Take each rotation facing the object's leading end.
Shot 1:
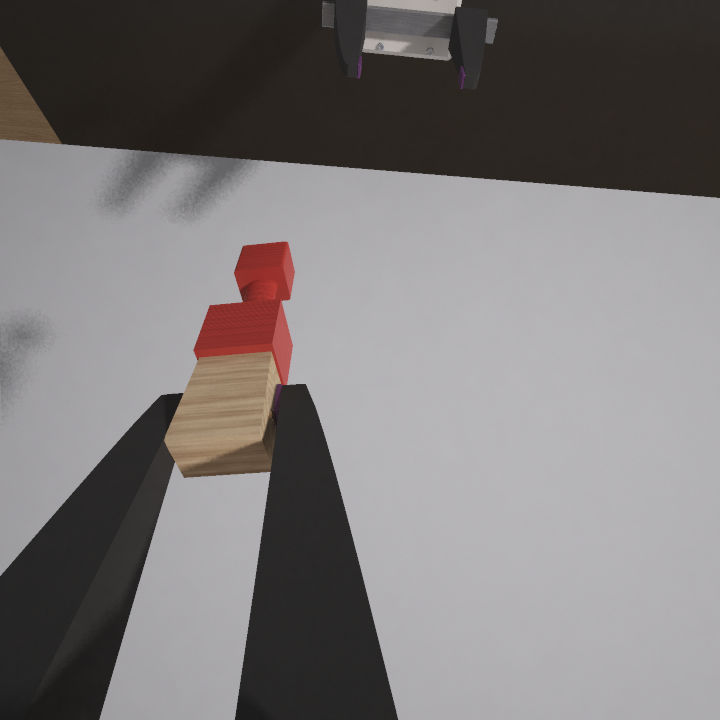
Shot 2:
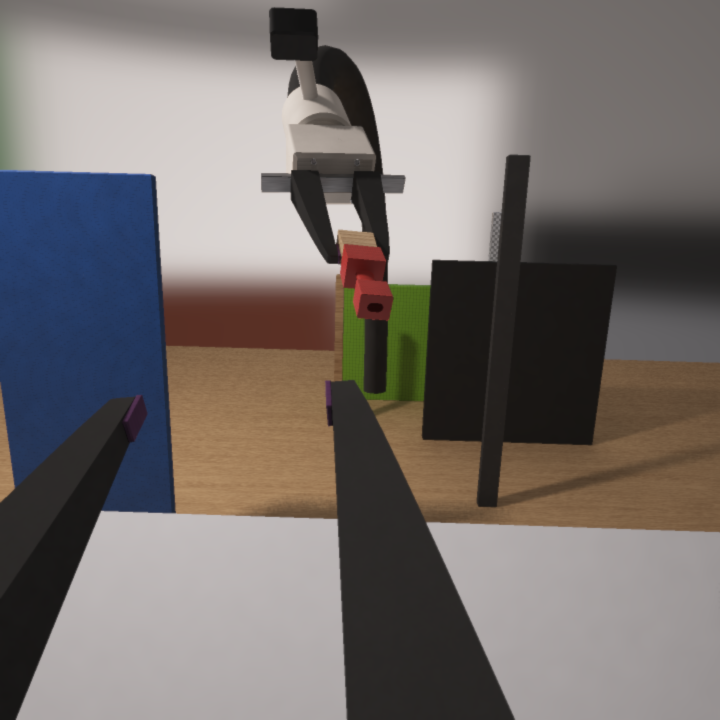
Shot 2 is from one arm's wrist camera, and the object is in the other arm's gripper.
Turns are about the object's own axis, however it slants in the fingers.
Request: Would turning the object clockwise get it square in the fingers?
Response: No

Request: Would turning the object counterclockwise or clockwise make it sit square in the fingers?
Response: Counterclockwise
